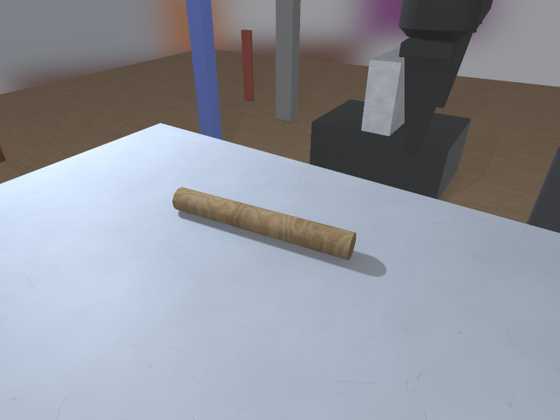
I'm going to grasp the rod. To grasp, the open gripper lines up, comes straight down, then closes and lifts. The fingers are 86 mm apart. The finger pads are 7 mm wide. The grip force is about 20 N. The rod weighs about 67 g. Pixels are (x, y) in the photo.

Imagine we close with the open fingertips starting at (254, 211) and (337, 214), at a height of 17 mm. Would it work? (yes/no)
no
